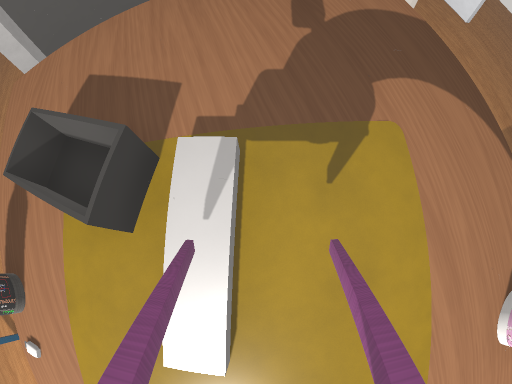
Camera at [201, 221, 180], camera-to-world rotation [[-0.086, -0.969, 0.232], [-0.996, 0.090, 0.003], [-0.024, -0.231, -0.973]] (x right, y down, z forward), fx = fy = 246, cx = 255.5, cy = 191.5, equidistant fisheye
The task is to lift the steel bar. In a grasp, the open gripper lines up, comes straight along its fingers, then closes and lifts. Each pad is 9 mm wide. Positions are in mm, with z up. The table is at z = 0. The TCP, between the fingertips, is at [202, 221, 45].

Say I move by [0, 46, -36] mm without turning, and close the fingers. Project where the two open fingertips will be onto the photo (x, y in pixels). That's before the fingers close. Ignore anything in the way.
[149, 248] and [251, 252]

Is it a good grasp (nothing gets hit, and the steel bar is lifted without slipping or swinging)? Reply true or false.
true

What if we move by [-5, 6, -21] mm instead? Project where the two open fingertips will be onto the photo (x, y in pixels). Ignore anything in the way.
[194, 254] and [312, 254]

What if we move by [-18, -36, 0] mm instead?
[261, 272] and [388, 265]
